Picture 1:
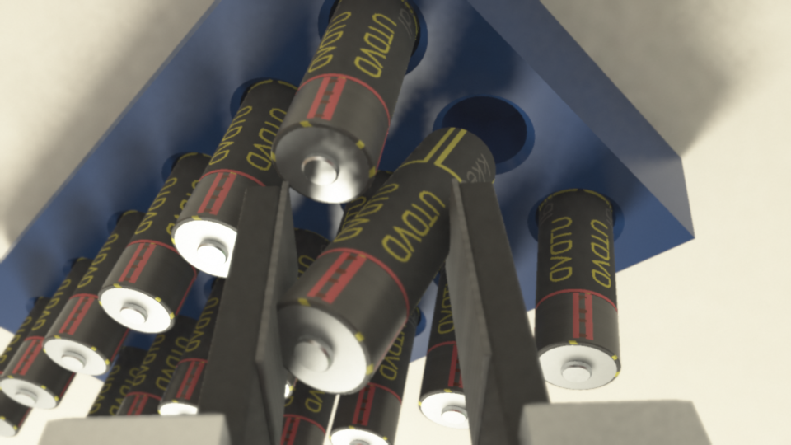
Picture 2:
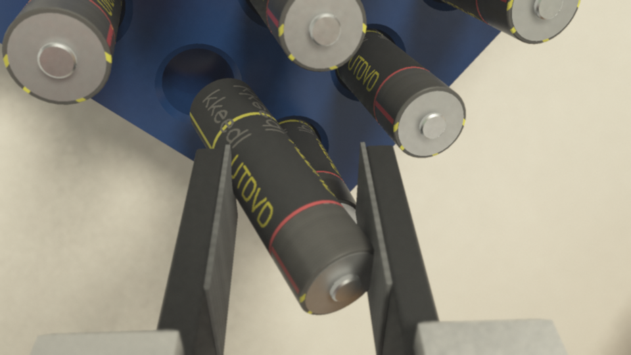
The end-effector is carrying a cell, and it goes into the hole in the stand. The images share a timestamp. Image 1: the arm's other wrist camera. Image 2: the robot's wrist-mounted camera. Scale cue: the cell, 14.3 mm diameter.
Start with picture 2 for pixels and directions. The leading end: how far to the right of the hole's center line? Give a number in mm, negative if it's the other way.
3.6
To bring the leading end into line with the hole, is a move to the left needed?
yes
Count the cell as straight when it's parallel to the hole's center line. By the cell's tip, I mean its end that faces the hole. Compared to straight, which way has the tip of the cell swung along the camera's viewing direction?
Toward the camera
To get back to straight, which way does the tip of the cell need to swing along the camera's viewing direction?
Away from the camera
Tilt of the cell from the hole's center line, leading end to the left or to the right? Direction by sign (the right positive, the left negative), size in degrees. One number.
-12.0
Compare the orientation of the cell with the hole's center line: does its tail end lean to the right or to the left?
right
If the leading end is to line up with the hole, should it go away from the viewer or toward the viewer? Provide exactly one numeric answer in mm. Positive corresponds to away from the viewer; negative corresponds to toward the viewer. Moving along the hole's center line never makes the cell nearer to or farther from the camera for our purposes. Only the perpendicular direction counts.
-1.8
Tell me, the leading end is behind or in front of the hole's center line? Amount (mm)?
behind, 1.8 mm
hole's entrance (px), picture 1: (482, 137)
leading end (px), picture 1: (456, 165)
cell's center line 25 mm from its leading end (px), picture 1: (399, 239)
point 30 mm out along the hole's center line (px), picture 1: (466, 257)
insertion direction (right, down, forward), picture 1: [0.17, -0.71, 0.68]
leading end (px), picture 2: (222, 107)
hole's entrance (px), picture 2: (199, 85)
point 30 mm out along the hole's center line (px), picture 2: (212, 146)
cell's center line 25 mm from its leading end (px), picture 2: (273, 181)
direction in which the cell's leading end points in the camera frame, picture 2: [-0.47, -0.62, 0.63]
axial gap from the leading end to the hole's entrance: 10.3 mm
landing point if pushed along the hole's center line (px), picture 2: (217, 90)
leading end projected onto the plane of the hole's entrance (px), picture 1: (462, 128)
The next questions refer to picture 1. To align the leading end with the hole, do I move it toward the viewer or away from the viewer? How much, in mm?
away, 1.2 mm
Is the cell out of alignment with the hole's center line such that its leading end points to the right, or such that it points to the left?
right
